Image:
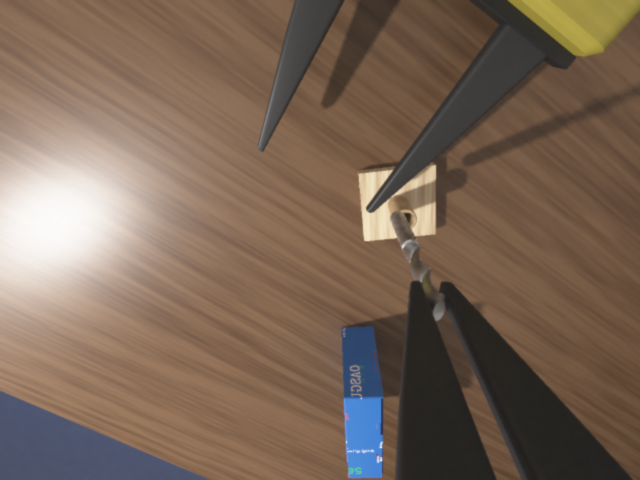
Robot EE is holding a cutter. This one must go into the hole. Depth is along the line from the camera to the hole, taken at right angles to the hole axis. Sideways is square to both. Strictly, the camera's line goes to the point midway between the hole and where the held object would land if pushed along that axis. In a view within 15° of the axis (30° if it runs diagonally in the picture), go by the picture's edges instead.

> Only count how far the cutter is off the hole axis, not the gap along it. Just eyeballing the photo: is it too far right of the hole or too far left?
It's too far left.
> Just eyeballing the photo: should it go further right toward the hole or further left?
It should go further right.
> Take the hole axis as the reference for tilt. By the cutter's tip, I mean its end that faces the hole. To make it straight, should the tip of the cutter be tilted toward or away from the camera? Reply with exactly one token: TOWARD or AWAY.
TOWARD
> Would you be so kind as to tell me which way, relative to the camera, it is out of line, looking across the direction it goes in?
Toward the camera
